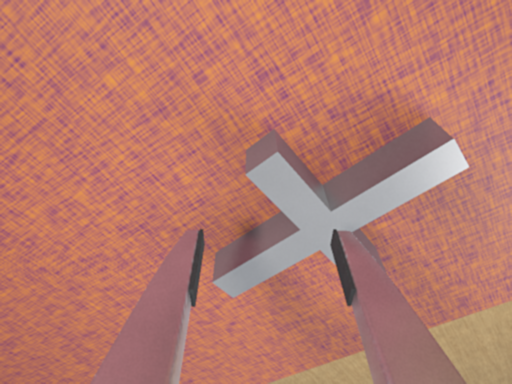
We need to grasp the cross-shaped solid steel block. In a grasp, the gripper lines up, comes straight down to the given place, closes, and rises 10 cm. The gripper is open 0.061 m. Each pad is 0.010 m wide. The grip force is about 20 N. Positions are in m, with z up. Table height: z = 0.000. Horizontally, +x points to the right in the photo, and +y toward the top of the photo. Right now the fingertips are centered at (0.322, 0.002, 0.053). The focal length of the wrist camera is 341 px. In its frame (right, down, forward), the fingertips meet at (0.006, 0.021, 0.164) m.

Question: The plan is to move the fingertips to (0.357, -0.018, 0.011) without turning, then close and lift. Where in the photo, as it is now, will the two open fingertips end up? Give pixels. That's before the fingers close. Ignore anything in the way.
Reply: (271, 213) and (370, 213)

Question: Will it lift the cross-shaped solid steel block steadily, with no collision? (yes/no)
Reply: yes

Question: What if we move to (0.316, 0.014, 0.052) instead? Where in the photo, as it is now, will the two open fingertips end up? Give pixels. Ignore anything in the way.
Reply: (190, 216) and (322, 217)

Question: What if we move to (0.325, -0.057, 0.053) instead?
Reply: (219, 313) and (324, 312)

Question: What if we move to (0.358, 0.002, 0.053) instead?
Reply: (280, 235) and (406, 235)

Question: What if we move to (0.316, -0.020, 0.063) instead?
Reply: (193, 285) and (317, 285)

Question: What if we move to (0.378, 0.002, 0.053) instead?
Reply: (322, 235) and (447, 235)

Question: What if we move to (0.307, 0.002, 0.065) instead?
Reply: (167, 255) and (303, 255)

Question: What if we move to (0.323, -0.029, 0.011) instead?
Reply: (217, 228) and (313, 228)
